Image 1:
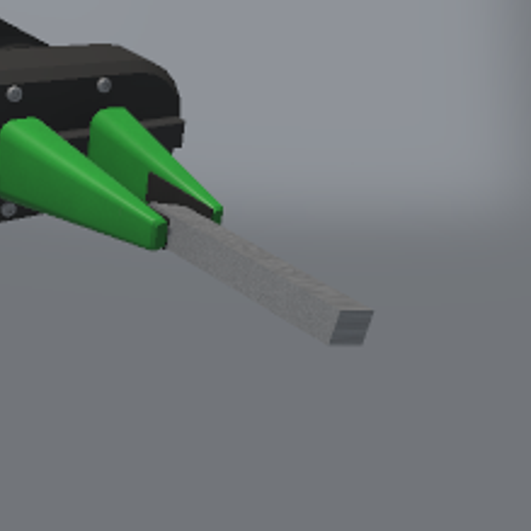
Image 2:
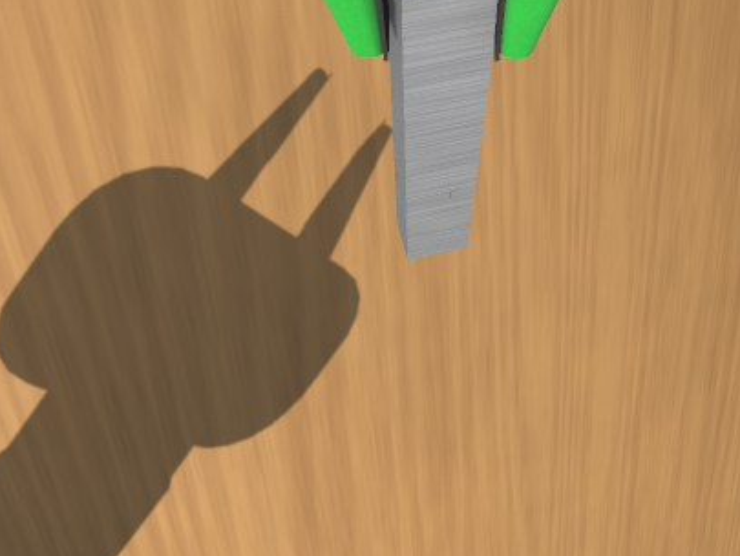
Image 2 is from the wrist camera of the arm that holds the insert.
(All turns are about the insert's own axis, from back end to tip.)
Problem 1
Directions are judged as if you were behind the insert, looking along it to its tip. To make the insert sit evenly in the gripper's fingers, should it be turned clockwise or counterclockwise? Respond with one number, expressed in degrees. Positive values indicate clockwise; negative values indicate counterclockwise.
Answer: 15.0
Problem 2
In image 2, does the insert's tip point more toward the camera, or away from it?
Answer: Away
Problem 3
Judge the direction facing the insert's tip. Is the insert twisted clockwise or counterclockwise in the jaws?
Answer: Clockwise
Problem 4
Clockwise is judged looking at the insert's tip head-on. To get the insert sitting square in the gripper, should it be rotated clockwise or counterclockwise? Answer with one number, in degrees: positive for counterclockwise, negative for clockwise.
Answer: 15.0
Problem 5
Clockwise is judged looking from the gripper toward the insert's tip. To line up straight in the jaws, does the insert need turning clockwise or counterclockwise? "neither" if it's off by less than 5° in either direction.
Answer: Clockwise
